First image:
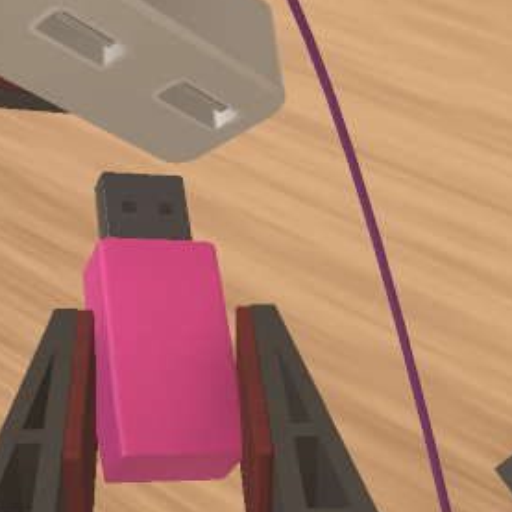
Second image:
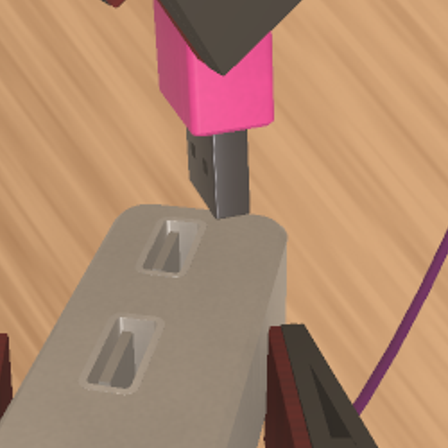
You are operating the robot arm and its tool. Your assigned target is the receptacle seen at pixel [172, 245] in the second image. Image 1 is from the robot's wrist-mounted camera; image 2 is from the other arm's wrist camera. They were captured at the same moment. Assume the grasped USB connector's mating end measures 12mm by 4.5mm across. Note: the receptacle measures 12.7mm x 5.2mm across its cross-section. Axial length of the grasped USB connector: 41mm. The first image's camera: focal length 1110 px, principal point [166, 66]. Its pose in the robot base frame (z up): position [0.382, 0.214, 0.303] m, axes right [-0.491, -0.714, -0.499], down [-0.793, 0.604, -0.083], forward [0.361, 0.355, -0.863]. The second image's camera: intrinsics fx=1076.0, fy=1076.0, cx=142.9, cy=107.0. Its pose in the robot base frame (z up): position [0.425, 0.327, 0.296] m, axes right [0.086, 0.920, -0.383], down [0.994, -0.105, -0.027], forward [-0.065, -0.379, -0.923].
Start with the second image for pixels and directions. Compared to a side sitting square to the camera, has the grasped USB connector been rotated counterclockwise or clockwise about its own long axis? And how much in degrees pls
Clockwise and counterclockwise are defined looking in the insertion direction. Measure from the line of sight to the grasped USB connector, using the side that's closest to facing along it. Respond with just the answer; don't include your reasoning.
counterclockwise, 16°
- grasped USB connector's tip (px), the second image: [218, 196]
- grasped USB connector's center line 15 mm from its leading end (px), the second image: [213, 85]
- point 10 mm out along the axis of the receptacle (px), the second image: [169, 181]
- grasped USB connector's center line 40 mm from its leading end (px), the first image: [174, 463]
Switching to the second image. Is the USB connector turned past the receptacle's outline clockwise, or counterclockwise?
counterclockwise
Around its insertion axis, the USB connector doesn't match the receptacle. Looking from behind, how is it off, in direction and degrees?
Counter-clockwise by 29°
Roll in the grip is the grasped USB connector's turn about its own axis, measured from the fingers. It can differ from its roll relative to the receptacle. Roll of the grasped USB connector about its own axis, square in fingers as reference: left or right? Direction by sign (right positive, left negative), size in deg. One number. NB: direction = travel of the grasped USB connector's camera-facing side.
-17
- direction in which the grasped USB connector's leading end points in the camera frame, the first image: [-0.12, -0.79, 0.60]
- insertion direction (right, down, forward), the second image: [0.04, 0.90, 0.43]
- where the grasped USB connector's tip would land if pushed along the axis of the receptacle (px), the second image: [219, 274]
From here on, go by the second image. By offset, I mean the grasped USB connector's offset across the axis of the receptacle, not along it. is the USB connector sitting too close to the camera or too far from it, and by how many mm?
too close to the camera, 7 mm
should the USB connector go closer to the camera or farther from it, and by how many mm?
farther from the camera, 7 mm
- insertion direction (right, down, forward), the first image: [-0.06, -0.79, 0.61]
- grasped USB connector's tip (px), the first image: [138, 181]
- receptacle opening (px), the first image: [198, 105]
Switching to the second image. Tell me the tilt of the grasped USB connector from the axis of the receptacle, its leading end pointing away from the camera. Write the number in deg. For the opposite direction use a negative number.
-3
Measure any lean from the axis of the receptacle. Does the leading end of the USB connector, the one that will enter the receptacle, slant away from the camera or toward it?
toward
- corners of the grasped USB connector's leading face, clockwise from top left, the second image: [188, 180], [221, 174], [251, 214], [215, 220]
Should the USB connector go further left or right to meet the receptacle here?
left
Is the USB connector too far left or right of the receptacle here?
right
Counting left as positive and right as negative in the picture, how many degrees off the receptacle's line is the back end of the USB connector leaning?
2°
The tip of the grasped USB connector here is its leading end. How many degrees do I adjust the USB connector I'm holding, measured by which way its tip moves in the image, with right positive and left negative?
-2°
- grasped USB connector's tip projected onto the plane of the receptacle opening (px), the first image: [135, 114]
